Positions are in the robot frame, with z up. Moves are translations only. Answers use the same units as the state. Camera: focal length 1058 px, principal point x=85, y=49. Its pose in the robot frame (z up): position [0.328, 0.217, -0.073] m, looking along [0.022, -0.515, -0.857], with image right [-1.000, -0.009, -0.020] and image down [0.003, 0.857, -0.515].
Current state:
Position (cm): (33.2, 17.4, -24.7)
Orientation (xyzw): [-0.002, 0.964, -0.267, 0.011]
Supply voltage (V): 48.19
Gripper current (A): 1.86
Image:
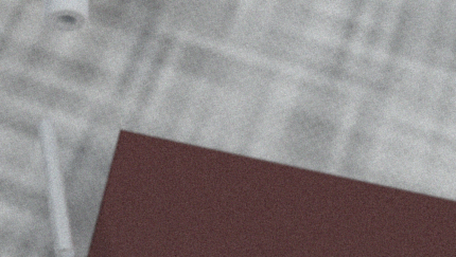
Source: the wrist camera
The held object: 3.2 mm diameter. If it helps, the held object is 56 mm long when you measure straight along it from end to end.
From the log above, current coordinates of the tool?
(33.2, 17.4, -24.7)
